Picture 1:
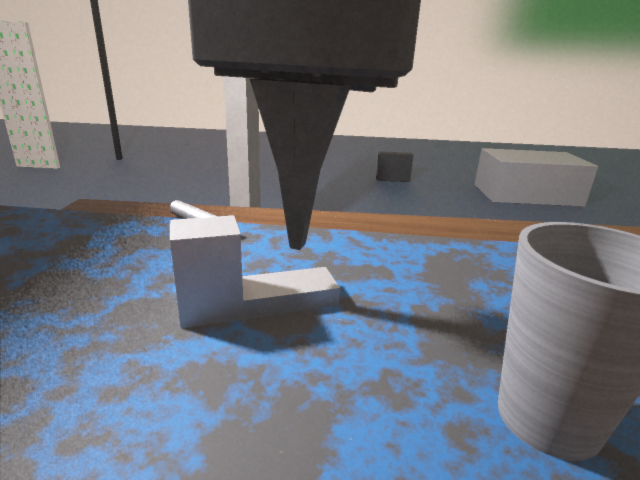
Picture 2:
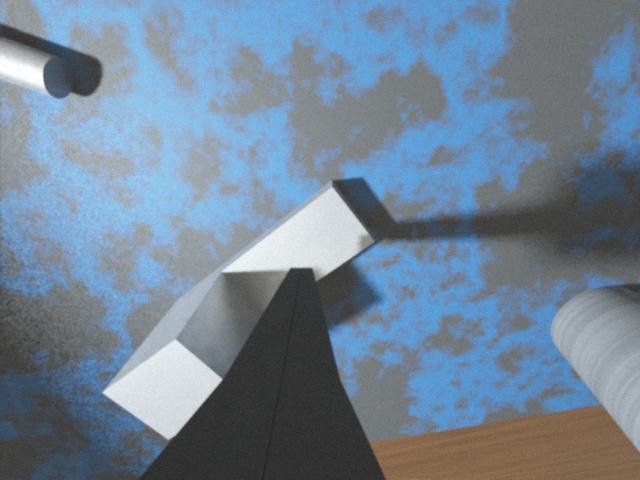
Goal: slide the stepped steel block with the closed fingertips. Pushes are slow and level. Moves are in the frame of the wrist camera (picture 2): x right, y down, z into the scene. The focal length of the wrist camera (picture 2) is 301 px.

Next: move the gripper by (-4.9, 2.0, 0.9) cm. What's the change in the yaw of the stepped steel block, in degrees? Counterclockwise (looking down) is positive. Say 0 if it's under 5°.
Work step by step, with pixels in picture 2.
The push goes from (302, 276) to (195, 318).
In picture 2, it goes mostly left.
The center of mass is at (230, 311). Projected to the push's height, it's at (219, 335).
The push's line passes above the center of mass.
Pushing left, above the center of mass, turns it counterclockwise.
Answer: 12

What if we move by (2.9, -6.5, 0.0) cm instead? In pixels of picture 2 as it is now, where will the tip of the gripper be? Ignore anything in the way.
(370, 123)

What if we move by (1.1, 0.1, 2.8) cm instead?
(326, 272)
